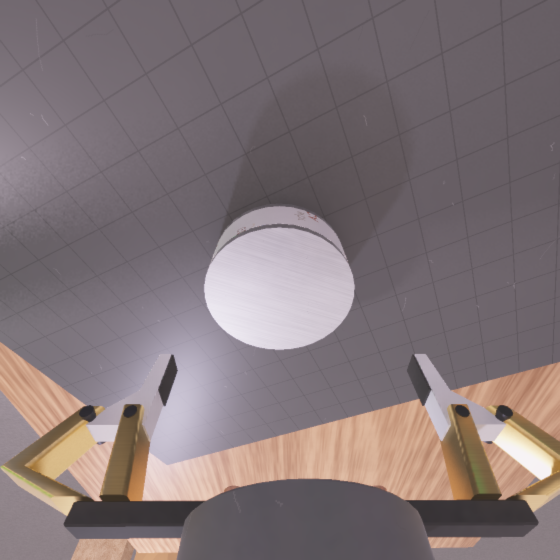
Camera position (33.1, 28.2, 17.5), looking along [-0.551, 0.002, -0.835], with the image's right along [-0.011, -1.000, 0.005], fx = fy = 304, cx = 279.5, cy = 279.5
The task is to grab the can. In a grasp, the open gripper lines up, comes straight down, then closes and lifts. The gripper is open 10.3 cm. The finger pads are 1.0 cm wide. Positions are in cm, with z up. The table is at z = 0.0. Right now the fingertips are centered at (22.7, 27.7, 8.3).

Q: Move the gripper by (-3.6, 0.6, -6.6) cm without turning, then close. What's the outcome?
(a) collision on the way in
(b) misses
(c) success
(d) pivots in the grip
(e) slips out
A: e
